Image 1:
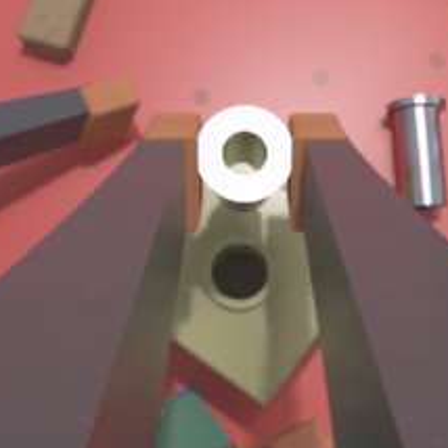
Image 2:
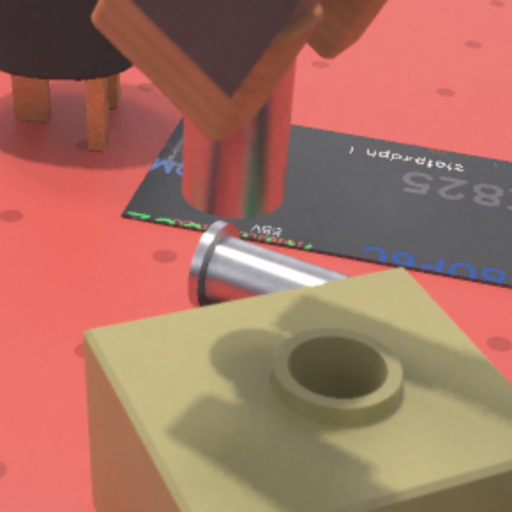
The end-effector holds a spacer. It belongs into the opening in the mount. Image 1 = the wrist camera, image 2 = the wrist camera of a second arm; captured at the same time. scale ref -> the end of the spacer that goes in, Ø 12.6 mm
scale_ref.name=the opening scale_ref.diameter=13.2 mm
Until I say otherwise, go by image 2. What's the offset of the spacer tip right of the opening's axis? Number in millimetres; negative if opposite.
-15.3
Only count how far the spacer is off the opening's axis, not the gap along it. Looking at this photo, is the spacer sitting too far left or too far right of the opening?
It's sitting too far left.
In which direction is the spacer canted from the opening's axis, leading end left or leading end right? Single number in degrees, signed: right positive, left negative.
0
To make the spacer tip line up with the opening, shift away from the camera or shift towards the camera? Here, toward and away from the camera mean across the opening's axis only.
Towards
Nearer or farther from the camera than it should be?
farther
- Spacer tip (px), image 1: (242, 182)
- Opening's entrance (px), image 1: (239, 271)
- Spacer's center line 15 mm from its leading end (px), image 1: (243, 168)
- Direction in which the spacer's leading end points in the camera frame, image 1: [-0.01, 0.21, 0.98]
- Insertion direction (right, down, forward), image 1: [0.00, 0.21, 0.98]
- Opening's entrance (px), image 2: (337, 366)
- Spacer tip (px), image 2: (233, 192)
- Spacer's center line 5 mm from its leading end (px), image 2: (235, 154)
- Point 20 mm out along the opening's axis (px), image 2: (356, 232)
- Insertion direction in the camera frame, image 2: [-0.08, 0.71, 0.70]
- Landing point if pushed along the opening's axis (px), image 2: (226, 319)
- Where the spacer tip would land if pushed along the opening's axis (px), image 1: (242, 197)
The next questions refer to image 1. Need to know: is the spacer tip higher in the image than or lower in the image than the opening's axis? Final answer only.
Higher
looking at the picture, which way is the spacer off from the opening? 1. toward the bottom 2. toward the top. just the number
2
